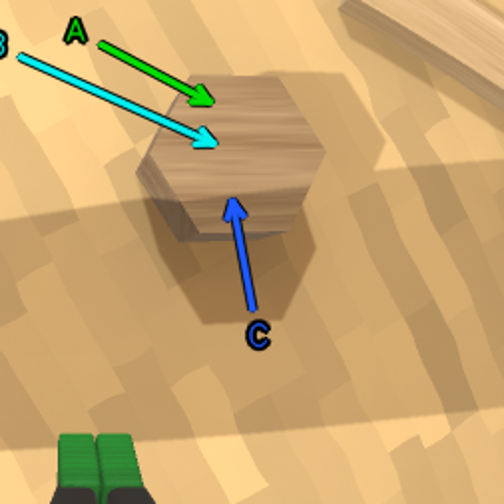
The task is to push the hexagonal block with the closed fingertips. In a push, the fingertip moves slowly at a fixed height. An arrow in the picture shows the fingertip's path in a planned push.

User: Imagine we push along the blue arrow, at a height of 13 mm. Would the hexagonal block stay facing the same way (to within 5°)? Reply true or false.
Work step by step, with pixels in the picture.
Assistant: The push goes from (252, 309) to (232, 201).
In the picture, it goes mostly up.
The center of mass is at (226, 162).
The push's line passes through the center of mass.
Pushing up, through the center of mass, slides it with almost no turn.
Answer: true
